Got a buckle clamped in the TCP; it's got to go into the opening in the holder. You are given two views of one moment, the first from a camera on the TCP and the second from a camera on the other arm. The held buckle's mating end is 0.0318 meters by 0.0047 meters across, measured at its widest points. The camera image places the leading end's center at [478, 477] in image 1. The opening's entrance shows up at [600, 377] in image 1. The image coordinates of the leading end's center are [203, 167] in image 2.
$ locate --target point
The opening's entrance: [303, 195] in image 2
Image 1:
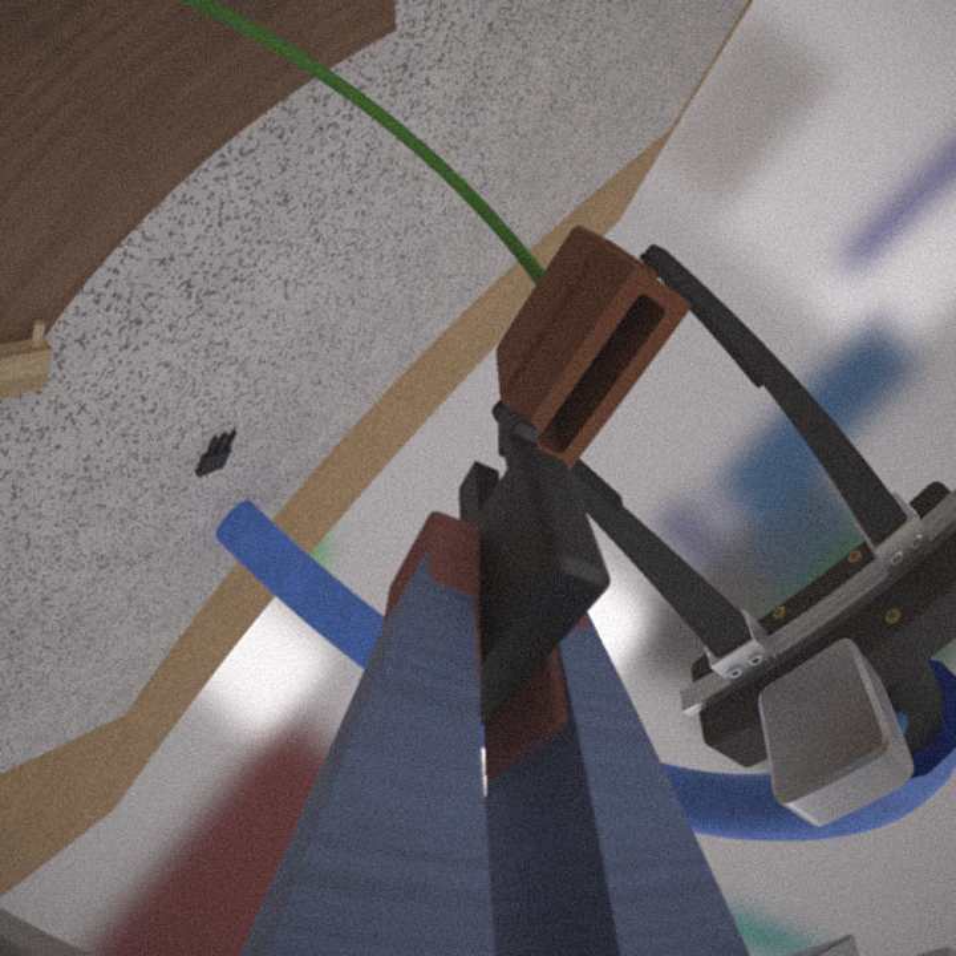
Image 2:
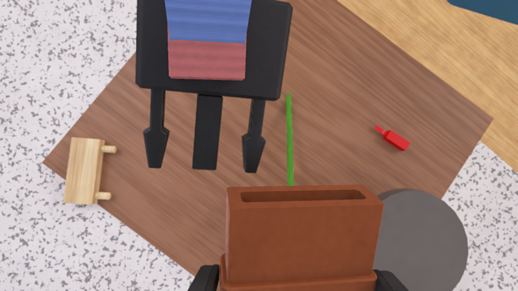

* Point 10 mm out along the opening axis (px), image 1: [613, 403]
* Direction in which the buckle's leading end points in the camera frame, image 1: [-0.06, -0.51, 0.86]
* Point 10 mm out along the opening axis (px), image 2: [307, 159]
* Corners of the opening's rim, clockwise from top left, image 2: [239, 191], [357, 189], [367, 199], [241, 202]
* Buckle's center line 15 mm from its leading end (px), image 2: [208, 113]
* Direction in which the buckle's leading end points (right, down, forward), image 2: [-0.12, 0.95, 0.28]
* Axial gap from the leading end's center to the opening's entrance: 4.4 mm
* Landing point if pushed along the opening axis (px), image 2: [203, 182]
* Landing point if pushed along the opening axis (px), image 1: [478, 464]
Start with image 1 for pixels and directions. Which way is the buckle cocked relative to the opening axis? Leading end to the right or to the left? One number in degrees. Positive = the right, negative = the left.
-3
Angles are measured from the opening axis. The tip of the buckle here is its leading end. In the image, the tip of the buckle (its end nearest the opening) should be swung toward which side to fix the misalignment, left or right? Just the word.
right
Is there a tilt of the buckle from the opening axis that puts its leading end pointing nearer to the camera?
No
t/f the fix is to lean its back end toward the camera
false
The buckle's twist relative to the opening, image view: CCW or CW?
CCW
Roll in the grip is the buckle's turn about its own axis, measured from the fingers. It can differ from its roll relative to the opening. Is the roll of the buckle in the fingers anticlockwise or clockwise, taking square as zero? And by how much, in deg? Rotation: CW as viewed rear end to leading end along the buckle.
1° clockwise
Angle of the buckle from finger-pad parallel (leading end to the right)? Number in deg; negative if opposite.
0
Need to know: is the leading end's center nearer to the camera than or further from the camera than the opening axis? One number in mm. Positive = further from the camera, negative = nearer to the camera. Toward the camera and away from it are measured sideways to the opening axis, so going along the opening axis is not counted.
12.1
